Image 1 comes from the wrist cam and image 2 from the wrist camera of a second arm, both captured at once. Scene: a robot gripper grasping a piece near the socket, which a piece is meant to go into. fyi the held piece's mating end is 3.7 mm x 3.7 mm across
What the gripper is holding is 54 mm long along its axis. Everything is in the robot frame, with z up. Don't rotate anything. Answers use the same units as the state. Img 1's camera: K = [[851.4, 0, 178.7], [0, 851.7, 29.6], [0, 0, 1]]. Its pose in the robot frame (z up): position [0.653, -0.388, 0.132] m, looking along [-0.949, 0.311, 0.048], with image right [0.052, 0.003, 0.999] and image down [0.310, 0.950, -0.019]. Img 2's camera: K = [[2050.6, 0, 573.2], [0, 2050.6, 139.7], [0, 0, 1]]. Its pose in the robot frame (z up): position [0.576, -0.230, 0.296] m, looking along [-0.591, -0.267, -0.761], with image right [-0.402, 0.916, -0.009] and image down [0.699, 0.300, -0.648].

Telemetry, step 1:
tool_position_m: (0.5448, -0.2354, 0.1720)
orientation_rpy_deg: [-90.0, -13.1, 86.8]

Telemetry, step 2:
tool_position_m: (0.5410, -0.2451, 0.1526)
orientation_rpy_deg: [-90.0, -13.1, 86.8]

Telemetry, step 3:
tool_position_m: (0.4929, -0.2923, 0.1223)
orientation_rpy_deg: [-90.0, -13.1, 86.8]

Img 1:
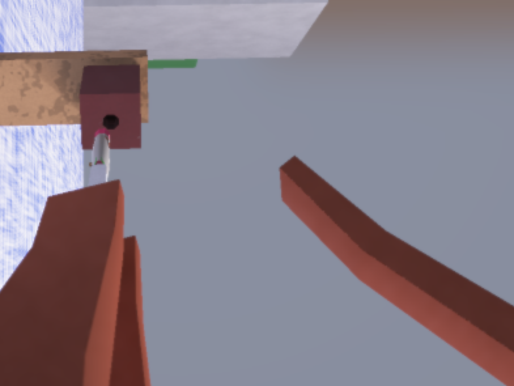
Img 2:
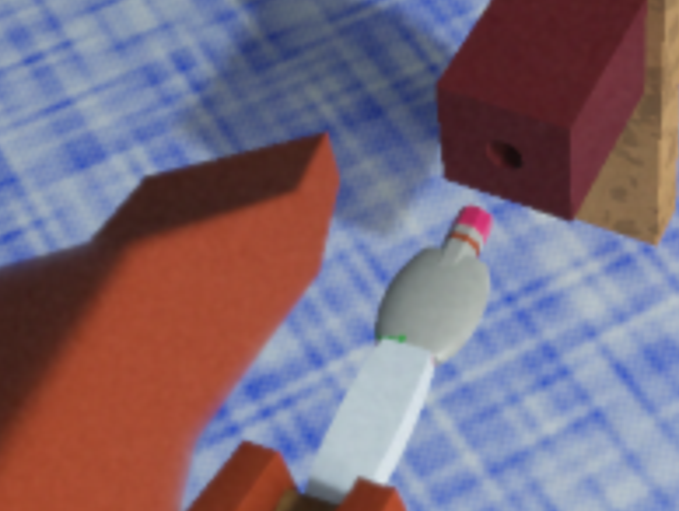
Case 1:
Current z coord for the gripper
0.1223 m
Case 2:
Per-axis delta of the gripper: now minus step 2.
(-0.0481, -0.0472, -0.0303)
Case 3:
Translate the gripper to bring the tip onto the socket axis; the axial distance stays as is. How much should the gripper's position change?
(0.0000, -0.0001, 0.0019)
